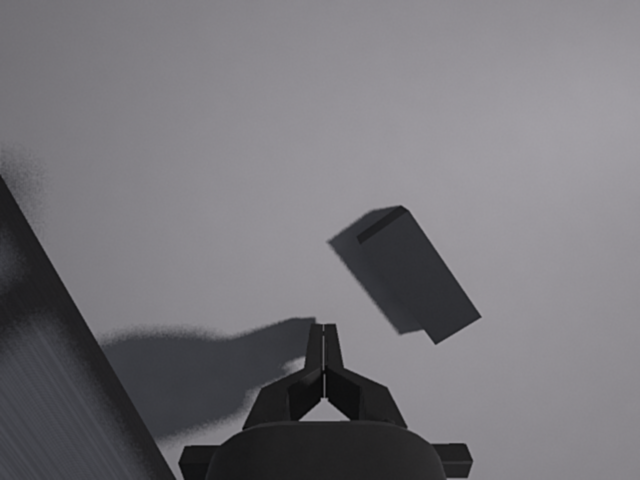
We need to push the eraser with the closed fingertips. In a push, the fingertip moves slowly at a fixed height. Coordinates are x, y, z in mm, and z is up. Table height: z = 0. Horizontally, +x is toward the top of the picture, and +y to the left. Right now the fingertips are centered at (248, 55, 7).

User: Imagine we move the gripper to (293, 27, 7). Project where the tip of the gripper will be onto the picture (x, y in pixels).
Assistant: (388, 247)

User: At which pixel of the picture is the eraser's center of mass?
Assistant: (418, 276)

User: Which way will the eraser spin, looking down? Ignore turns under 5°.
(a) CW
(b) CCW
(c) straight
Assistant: a

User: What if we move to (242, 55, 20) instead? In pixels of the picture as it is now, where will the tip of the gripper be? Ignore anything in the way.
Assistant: (323, 369)

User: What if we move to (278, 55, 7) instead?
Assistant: (323, 280)
